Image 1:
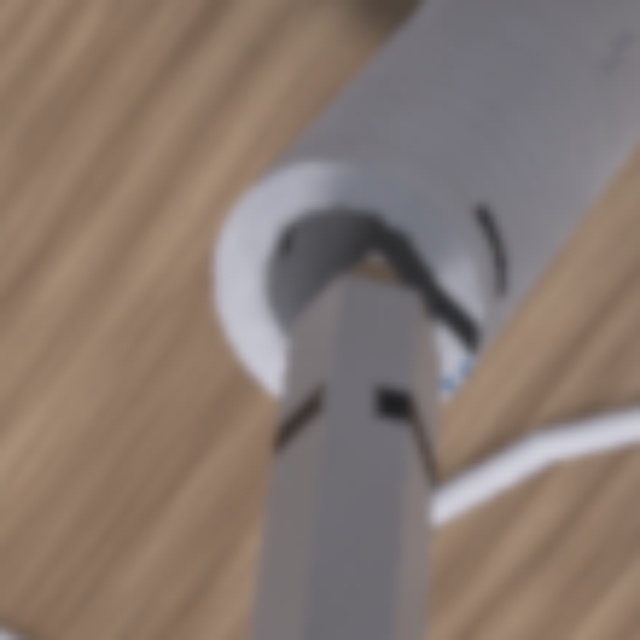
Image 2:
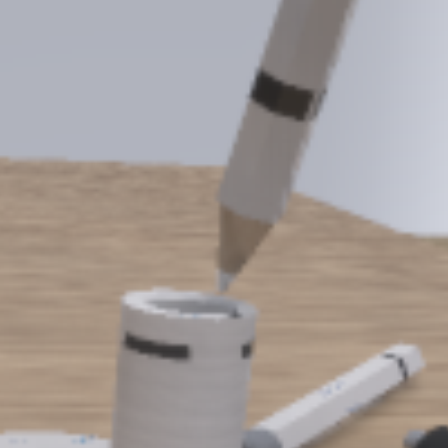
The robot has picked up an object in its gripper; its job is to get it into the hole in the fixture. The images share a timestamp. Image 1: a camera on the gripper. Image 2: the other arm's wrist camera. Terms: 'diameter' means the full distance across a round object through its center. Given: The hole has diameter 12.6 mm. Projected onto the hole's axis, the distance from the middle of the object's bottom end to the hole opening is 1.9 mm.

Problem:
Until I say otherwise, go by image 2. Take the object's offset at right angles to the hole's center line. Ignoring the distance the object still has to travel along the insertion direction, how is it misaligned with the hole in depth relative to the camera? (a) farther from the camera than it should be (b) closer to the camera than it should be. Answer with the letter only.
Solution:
a
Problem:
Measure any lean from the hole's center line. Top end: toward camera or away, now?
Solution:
toward
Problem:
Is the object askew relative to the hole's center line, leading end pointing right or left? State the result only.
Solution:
Left
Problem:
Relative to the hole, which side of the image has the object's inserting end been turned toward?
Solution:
Left
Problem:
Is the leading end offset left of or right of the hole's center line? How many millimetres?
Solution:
Right, 4.3 mm
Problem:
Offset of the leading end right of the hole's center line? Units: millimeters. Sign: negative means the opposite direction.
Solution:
+4.3
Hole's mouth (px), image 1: (347, 297)
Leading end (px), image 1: (374, 260)
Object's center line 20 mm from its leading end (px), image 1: (361, 393)
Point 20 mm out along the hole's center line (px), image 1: (249, 415)
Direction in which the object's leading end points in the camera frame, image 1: [0.00, -0.58, 0.81]
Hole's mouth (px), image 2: (189, 304)
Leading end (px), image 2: (221, 290)
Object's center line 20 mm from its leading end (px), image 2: (266, 158)
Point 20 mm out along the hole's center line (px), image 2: (203, 160)
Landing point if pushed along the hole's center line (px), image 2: (219, 304)
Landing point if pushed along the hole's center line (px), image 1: (383, 249)
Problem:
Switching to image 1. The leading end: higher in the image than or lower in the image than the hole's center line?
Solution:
Higher
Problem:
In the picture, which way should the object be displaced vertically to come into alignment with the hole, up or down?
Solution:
Down
